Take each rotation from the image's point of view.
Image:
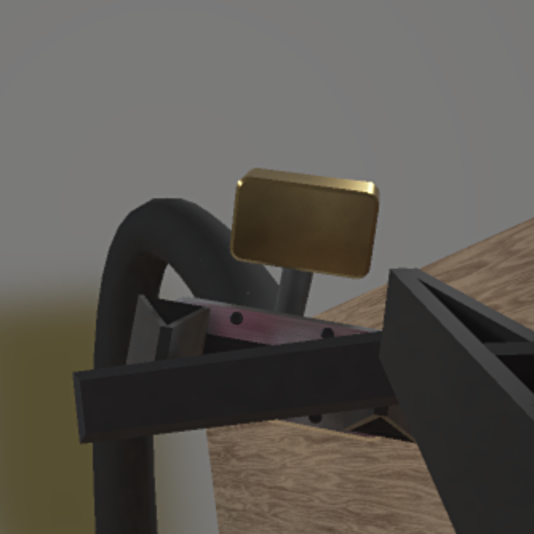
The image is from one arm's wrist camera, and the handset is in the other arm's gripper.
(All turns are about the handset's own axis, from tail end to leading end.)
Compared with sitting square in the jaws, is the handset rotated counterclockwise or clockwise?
counterclockwise
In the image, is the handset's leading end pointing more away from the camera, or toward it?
toward
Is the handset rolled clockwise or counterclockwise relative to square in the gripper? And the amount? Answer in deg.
18 deg counterclockwise
